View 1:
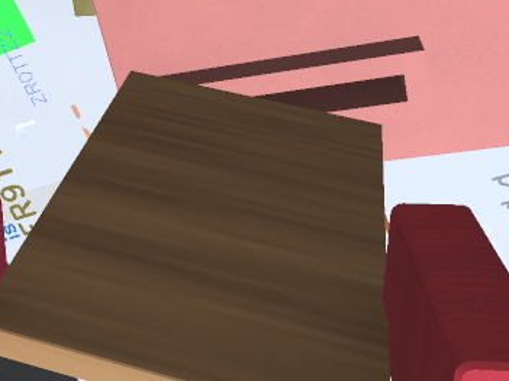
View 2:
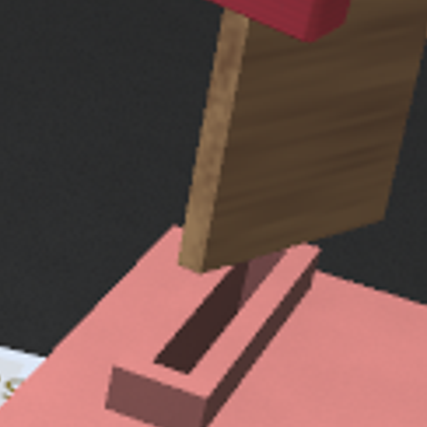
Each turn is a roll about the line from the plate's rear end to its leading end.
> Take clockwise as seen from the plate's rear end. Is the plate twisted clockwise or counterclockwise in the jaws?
clockwise
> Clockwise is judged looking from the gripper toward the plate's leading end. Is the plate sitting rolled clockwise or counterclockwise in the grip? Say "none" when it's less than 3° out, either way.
clockwise
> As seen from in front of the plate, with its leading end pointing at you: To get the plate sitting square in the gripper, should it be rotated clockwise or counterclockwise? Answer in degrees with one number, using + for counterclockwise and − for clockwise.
-7
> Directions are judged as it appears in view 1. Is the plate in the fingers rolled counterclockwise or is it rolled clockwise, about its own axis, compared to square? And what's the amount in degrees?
7° clockwise
